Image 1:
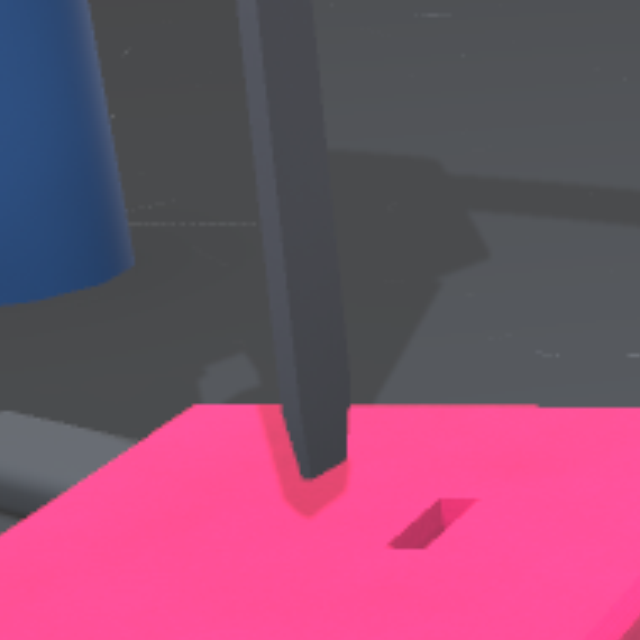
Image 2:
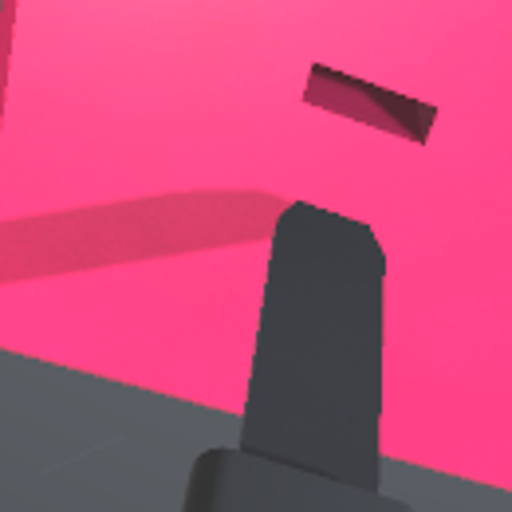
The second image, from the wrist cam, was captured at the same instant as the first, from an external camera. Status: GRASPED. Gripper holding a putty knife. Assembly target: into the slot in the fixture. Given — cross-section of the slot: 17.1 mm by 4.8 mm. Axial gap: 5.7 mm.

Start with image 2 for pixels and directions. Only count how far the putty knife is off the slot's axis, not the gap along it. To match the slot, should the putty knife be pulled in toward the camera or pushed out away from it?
Pulled in

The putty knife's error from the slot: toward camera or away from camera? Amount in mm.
Away from camera, 10.3 mm.

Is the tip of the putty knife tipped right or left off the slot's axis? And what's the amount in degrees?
right, 4°

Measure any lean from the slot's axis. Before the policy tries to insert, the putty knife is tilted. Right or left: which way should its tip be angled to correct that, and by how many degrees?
Left, 4 degrees

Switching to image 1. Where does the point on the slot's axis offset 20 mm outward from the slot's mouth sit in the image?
[407, 347]

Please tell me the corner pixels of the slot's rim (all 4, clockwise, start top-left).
[383, 548], [439, 497], [480, 498], [425, 548]

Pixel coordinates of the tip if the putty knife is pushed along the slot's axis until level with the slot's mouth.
[332, 518]

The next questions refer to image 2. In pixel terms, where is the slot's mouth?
[370, 104]

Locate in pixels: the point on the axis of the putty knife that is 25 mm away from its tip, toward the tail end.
[323, 309]

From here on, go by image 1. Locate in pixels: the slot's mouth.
[432, 522]

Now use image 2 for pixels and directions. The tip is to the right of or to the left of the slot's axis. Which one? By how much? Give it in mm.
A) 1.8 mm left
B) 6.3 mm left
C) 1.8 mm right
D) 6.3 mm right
B

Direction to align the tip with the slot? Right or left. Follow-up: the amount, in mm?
right, 6.3 mm

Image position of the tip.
[332, 216]

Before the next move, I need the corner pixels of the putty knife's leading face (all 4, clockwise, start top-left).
[297, 199], [369, 224], [366, 232], [295, 207]

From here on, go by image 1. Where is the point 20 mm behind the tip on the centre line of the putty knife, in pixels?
[305, 290]

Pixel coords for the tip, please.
[324, 470]

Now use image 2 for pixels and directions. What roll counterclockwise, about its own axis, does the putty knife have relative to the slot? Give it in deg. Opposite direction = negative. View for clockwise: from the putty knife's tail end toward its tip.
1

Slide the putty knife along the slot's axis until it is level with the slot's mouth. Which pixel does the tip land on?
[330, 195]

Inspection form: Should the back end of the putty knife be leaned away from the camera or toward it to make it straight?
The back end should be leaned 3° away from the camera.

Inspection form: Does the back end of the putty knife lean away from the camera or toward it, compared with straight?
The back end leans 3° toward the camera.

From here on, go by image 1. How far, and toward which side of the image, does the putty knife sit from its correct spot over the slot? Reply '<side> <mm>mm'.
left 10.6mm
